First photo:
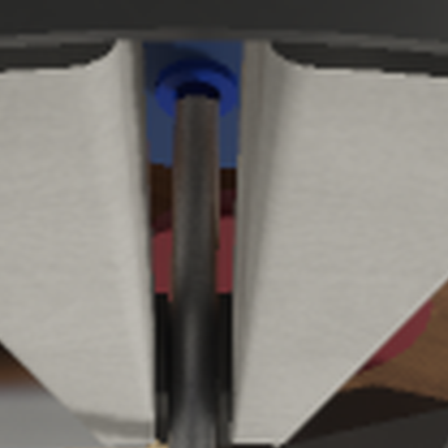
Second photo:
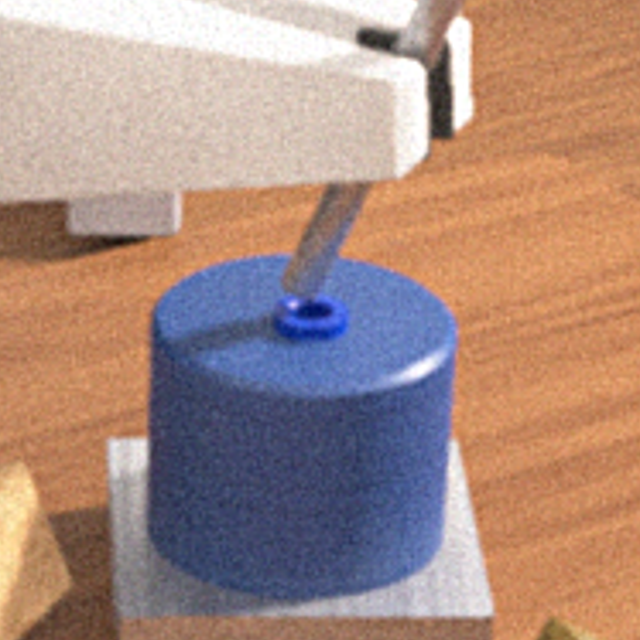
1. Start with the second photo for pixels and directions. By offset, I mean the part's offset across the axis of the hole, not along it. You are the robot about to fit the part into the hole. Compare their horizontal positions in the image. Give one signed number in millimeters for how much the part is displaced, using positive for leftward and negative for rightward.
+1.8 mm
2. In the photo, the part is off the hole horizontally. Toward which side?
The left side
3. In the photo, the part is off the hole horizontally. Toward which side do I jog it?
The right side
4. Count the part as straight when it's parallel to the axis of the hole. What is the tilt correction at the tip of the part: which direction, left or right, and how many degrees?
Right, 19°
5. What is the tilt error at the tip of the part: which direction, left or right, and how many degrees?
Left, 19°
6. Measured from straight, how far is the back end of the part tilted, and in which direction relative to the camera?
10°, toward the camera
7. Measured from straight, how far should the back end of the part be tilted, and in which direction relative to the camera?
10°, away from the camera
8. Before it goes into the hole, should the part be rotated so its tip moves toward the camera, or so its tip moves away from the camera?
It should be rotated so its tip moves toward the camera.
